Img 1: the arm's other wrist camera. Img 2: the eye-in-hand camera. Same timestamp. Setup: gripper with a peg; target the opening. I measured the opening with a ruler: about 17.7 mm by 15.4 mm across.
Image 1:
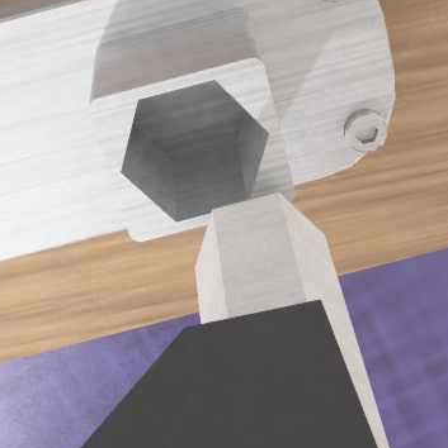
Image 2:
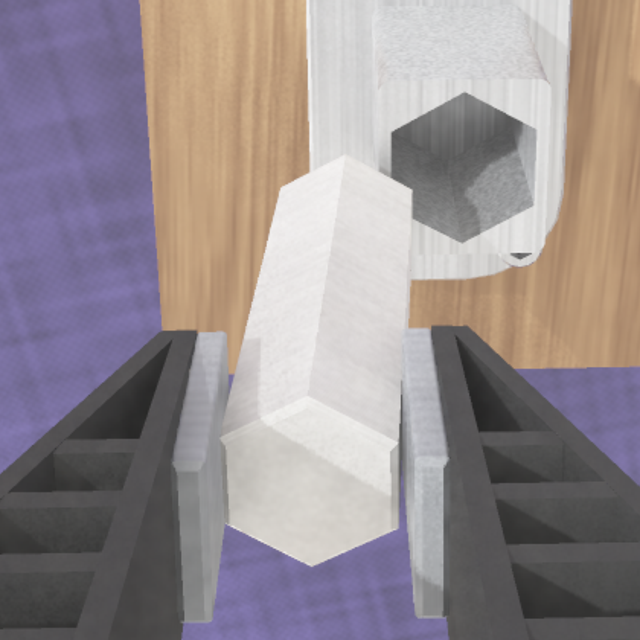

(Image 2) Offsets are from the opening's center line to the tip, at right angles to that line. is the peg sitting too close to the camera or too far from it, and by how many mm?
too far from the camera, 3 mm
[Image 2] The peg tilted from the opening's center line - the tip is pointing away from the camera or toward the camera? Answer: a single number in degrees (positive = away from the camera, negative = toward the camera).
1
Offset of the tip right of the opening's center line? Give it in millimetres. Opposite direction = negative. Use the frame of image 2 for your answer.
-13
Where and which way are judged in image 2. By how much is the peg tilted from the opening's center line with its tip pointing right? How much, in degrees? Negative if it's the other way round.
4
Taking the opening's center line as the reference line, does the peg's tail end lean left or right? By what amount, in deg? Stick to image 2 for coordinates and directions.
4 degrees left
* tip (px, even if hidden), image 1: (259, 248)
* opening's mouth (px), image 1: (194, 153)
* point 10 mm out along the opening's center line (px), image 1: (198, 184)
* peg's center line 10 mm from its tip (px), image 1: (267, 291)
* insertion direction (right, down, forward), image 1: [-0.10, -0.50, 0.86]
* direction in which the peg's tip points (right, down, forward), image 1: [-0.11, -0.56, 0.82]
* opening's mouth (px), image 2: (463, 169)
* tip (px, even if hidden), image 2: (347, 220)
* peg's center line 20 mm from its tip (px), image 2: (332, 319)
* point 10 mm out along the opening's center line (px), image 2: (472, 212)
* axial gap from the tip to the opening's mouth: 3 mm
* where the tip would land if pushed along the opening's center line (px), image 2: (346, 207)
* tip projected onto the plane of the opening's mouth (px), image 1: (257, 239)
